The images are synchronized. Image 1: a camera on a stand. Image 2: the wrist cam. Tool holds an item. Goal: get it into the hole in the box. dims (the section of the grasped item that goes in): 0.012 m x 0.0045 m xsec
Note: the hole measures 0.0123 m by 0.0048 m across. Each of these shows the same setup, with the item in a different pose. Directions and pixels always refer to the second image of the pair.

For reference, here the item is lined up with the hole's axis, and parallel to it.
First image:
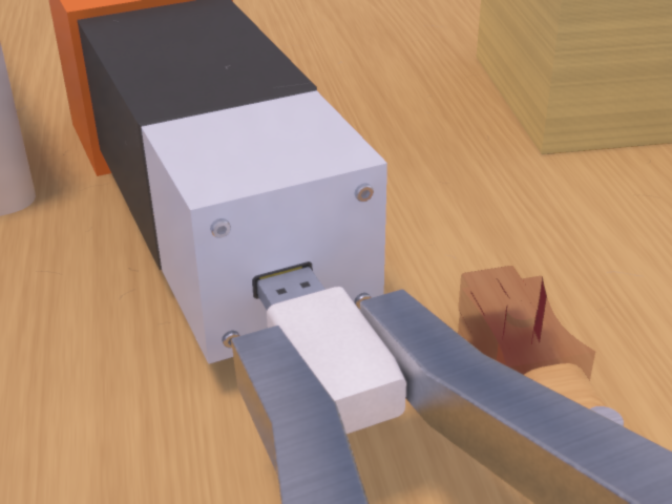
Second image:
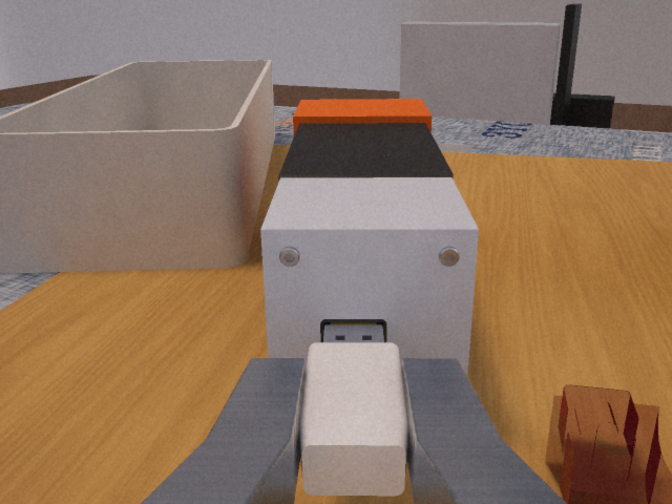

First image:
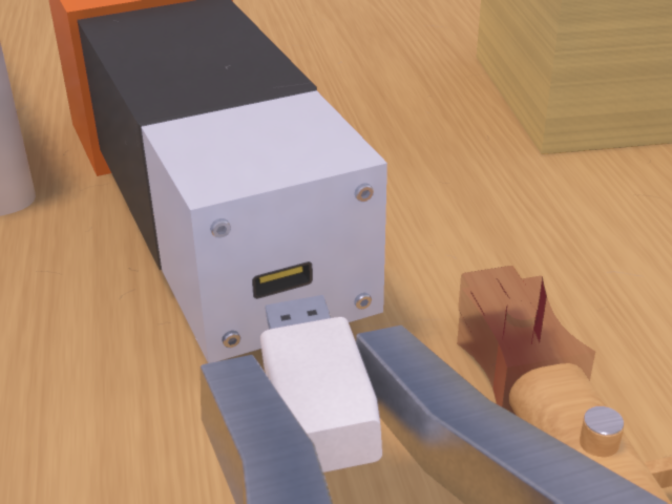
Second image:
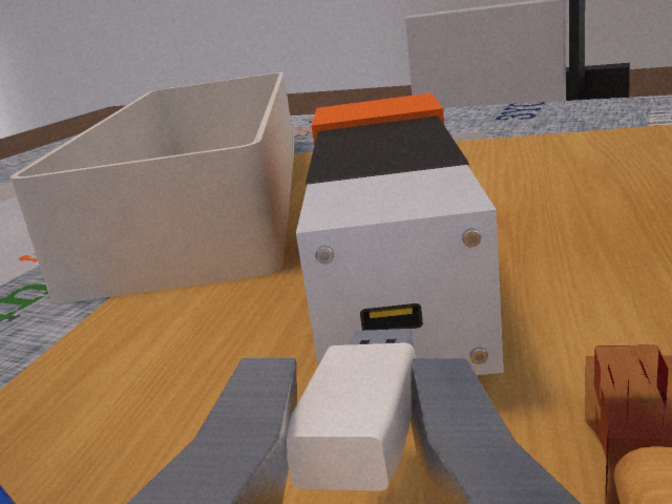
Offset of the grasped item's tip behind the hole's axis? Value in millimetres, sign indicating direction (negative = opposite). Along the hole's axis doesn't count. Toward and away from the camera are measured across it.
-1.7
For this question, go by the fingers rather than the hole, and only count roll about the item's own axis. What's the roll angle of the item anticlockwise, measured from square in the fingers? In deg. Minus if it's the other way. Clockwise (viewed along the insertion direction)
9
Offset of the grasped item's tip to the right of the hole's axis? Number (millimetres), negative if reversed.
-2.0
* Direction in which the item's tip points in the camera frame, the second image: [0.24, -0.33, 0.91]
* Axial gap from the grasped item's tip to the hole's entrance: 11.9 mm
